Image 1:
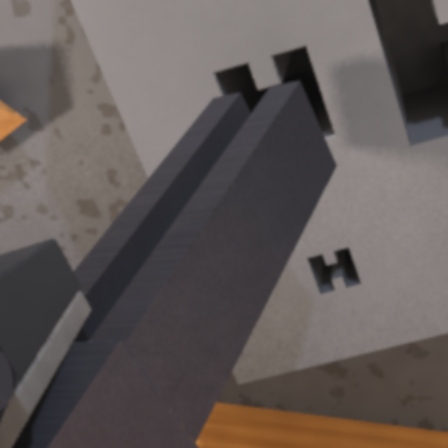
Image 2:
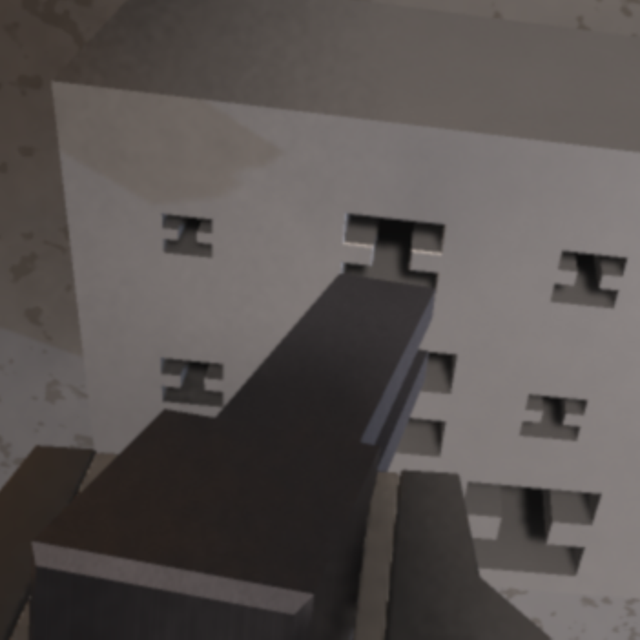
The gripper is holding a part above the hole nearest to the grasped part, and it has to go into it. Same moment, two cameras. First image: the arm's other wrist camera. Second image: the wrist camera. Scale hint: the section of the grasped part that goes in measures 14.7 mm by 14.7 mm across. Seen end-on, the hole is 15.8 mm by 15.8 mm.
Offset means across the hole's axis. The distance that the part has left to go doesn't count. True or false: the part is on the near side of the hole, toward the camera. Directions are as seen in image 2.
False
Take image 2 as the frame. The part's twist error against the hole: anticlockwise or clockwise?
The twist error is anticlockwise.
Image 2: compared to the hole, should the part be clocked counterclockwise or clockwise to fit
clockwise
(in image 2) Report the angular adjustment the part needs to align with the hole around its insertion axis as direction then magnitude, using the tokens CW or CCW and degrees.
CW 2
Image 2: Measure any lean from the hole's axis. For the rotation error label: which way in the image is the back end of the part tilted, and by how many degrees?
Left, 10°
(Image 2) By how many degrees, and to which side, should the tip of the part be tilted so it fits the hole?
10° to the left
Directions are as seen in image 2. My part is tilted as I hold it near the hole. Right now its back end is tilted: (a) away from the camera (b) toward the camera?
b
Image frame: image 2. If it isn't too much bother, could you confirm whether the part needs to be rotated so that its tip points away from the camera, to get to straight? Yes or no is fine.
No
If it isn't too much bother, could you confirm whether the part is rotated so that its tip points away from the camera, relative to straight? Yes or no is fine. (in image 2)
Yes
